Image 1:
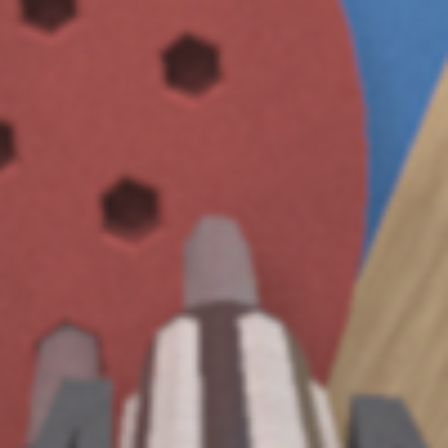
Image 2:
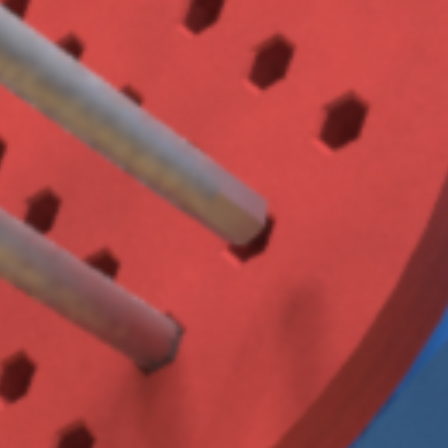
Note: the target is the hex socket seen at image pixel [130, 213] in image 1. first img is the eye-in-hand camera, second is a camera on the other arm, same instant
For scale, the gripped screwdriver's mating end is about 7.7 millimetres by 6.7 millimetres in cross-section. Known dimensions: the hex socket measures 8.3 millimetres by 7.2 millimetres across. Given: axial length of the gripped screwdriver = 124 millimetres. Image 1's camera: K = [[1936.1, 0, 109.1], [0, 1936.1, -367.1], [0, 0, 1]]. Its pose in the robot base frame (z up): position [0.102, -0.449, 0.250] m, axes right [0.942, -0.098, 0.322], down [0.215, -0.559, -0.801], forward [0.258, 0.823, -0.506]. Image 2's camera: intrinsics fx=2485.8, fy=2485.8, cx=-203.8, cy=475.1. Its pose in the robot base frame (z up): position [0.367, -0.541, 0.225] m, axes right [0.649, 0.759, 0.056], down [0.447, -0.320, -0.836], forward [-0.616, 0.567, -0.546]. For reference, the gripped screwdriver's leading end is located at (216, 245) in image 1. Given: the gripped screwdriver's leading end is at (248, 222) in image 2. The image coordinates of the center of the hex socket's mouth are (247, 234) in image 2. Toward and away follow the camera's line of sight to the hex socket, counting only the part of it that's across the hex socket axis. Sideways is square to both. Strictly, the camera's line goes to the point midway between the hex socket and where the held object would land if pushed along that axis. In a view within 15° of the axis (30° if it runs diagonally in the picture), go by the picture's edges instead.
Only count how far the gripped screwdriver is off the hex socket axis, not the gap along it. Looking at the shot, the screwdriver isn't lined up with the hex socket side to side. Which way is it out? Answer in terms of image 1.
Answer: Right
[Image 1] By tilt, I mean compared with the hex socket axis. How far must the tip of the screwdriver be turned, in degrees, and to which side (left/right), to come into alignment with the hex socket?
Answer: 2 degrees, left
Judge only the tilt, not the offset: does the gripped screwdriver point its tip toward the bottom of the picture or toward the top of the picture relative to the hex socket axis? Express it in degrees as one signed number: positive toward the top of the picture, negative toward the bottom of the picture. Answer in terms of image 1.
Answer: -1
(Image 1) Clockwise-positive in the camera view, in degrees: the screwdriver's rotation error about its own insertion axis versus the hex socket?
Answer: -20°
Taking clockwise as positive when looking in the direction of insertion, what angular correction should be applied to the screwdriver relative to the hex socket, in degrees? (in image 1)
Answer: 20°
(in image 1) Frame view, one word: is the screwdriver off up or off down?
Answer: down
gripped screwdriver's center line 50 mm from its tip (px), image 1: (222, 342)
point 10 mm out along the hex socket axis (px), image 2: (201, 202)
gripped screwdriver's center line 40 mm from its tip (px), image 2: (40, 73)
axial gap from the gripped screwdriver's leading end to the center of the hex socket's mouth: 10.1 mm
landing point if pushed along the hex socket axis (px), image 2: (295, 255)
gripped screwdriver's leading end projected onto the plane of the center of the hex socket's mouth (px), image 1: (212, 229)
